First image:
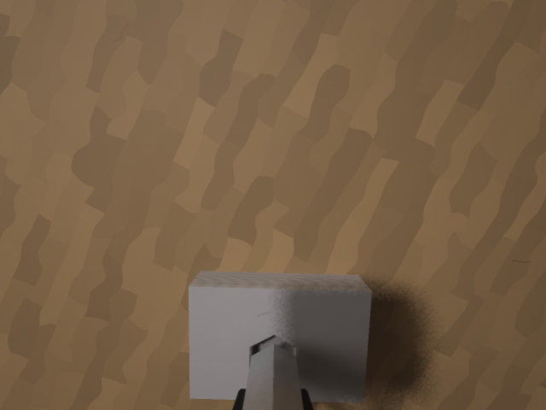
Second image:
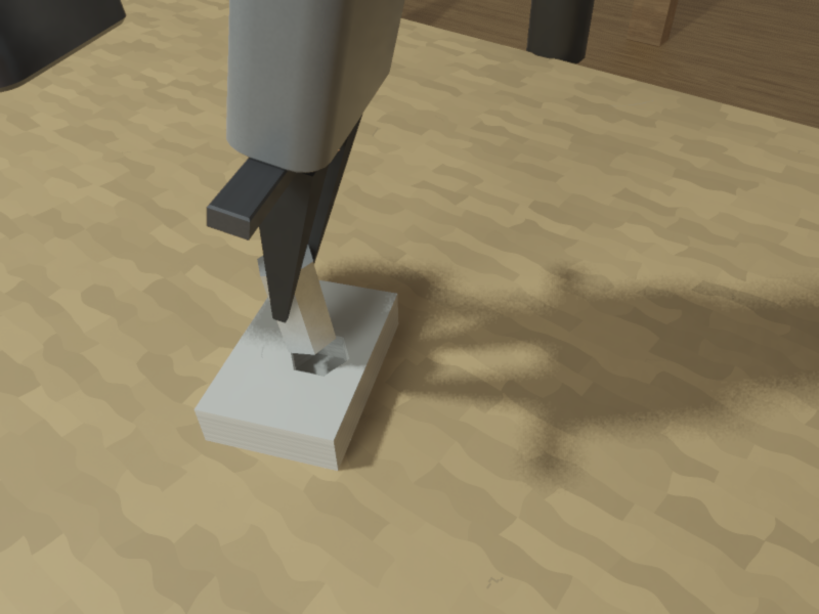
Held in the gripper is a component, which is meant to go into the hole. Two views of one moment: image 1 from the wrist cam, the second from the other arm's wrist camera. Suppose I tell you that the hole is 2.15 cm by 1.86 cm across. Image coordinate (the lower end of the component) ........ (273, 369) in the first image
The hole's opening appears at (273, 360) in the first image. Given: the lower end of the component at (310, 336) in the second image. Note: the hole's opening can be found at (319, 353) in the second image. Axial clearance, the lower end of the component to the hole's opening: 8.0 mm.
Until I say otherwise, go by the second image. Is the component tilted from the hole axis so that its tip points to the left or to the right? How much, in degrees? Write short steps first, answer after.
Tip at (310, 336)
10 mm back along its center line: (303, 315)
If it were straight, that would be at (306, 315)
The difference has a component of 3.5 px to the left
At about 2.93 px/mm, that's 3.5 / 2.93 = 1.2 mm
Its back end leans asin(1.2 / 10) = 7° that way, so its tip points to the right
Answer: 7° right
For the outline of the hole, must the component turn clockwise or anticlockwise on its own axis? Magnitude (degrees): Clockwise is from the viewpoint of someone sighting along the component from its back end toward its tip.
2° clockwise
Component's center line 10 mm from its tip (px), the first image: (273, 387)
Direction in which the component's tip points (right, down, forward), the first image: [0.01, 0.01, 1.00]
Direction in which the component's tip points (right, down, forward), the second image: [0.14, 0.75, 0.65]
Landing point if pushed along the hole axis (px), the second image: (312, 351)
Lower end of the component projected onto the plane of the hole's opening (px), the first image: (273, 355)
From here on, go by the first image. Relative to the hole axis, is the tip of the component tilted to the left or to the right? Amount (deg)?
1° right
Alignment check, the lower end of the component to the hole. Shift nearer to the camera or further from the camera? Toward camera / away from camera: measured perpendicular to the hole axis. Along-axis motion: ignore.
Further
